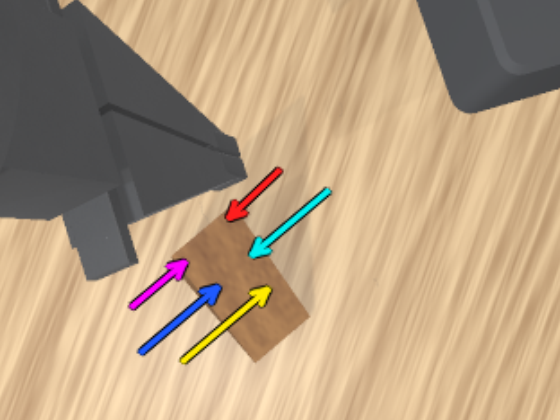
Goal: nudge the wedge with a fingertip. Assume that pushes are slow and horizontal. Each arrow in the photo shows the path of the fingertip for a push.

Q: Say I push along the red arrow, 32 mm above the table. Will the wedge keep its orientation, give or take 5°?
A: No.
